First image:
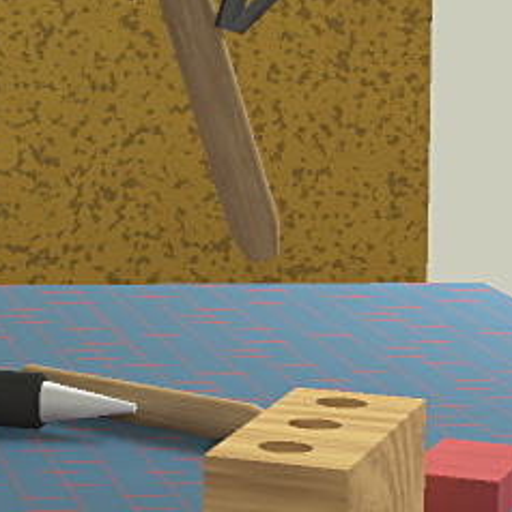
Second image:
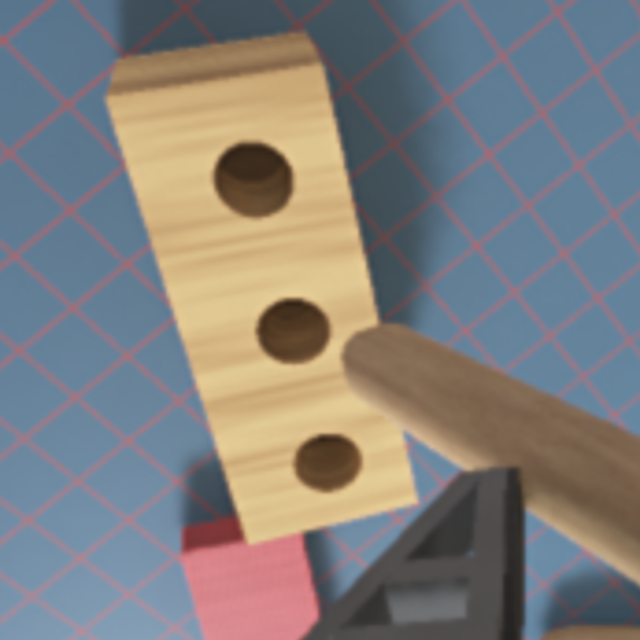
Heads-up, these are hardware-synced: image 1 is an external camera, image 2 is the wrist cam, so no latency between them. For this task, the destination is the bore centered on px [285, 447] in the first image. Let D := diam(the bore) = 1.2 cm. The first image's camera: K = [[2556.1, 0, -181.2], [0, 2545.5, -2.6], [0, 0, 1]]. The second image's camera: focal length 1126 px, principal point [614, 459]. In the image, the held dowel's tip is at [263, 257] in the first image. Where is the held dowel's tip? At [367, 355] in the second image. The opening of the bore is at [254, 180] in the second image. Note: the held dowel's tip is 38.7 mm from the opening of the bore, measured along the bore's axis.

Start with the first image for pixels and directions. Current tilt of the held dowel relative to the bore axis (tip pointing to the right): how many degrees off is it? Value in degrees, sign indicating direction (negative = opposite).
17
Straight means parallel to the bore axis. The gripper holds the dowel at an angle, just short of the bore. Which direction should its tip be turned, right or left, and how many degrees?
Left, 17 degrees
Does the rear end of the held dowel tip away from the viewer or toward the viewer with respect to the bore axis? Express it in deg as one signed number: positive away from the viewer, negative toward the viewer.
-3
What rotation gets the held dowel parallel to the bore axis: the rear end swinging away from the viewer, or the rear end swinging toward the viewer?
Away
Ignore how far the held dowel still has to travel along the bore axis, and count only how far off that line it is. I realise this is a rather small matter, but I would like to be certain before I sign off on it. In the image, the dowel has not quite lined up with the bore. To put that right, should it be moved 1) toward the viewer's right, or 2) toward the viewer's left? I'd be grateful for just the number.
1
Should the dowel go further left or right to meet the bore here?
right
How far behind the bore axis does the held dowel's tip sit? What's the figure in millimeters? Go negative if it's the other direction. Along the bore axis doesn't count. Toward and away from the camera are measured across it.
17.1
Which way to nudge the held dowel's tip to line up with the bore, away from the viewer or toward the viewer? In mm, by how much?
17.1 mm toward
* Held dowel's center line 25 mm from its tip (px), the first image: [231, 150]
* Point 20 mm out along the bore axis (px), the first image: [286, 355]
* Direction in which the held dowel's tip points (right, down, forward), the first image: [0.30, 0.95, 0.05]
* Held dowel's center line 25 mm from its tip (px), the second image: [446, 399]
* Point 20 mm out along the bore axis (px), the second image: [260, 218]
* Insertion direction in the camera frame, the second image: [-0.31, -0.47, 0.83]
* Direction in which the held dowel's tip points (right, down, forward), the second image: [-0.54, -0.28, 0.79]
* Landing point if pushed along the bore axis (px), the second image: [337, 261]
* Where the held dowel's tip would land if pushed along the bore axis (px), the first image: [261, 429]
